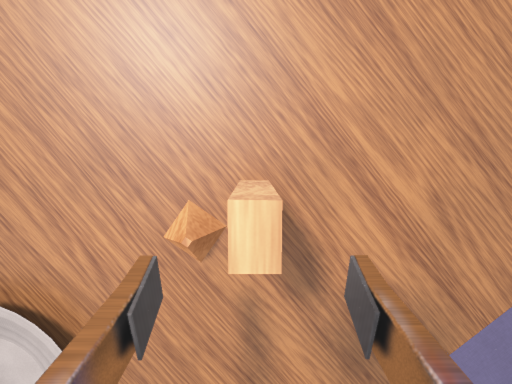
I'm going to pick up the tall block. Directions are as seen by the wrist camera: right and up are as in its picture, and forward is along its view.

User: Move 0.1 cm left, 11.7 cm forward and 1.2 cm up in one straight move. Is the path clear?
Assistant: No.

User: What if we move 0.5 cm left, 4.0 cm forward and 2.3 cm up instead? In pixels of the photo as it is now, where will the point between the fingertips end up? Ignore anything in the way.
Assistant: (244, 210)

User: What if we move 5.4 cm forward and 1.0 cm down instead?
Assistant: (254, 269)
